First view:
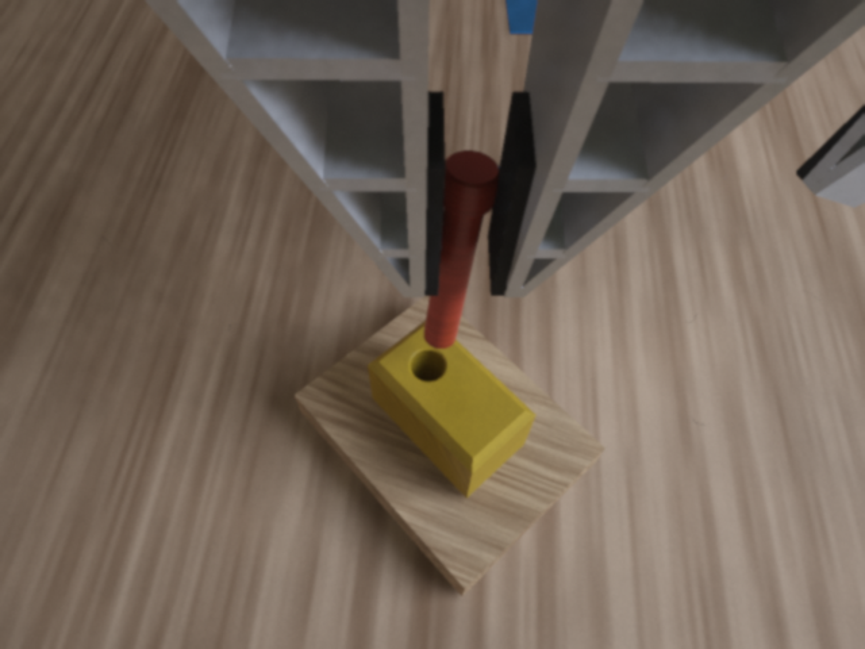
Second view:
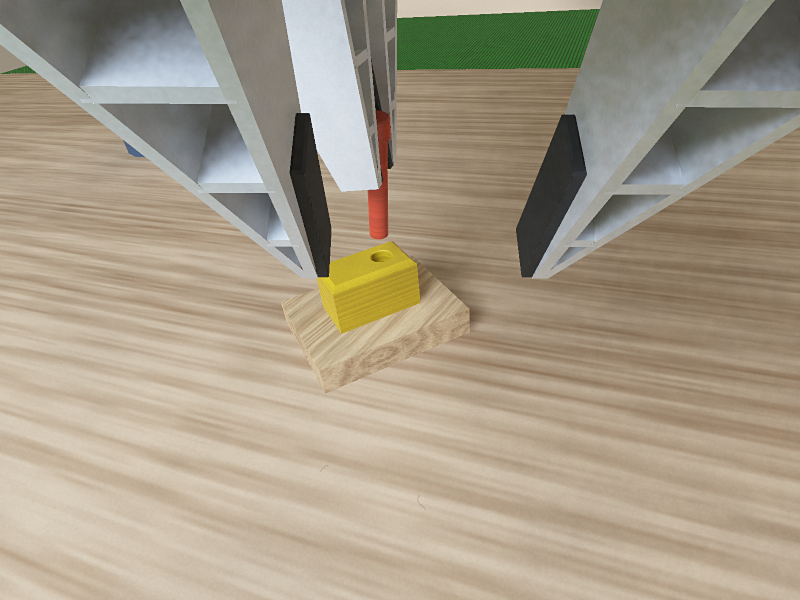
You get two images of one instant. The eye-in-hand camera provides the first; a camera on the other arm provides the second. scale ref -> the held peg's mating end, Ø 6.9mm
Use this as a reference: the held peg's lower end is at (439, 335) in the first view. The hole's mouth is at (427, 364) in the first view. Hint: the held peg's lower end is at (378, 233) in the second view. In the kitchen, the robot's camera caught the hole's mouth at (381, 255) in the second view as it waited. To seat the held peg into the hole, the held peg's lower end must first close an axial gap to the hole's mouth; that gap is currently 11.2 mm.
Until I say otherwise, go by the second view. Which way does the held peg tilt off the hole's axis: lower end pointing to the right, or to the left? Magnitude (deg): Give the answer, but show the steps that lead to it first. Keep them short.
Lower end at (378, 233)
10 mm back along its center line: (378, 210)
If it were straight, that would be at (375, 208)
The difference has a component of 2.5 px to the right
At about 2.85 px/mm, that's 2.5 / 2.85 = 0.9 mm
Its rear end leans asin(0.9 / 10) = 5° that way, so its lower end points to the left
So: Left, 5 degrees
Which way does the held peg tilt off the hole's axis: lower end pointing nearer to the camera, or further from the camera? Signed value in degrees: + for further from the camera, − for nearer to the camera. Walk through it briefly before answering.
Lower end at (378, 233)
10 mm back along its center line: (378, 210)
If it were straight, that would be at (375, 208)
The difference has a component of 1.7 px nearer to the camera
At about 1.31 px/mm, that's 1.7 / 1.31 = 1.3 mm
Its rear end leans asin(1.3 / 10) = 7° that way, so its lower end points further from the camera
So: 7
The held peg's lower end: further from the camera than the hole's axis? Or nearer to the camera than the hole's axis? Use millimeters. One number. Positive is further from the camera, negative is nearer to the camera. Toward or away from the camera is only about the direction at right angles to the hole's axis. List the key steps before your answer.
The second view: lower end at (378, 233), hole at (381, 255)
The first view: lower end at (439, 335), hole at (427, 364)
Let g be the gap along the axis, d the offset away from the second view's camera, and s the offset to the right in the second view
s ≈ 0.3 mm
In the second view it looks 8.1 mm out along the axis: 0.85 g + 0.53 d = 8.1
In the first view it looks 2.3 mm across the axis (right is positive): -0.93 d - 0.38 s = 2.3
Solving: g = 11.1 mm, d = -2.6 mm
So: -2.6
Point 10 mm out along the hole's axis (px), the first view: (428, 343)
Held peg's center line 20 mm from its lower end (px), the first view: (452, 271)
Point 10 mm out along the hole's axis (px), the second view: (378, 232)
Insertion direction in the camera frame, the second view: [0.10, 0.79, 0.60]
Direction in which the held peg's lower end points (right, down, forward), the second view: [-0.01, 0.72, 0.70]
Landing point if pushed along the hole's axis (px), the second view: (382, 259)
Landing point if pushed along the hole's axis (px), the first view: (438, 360)
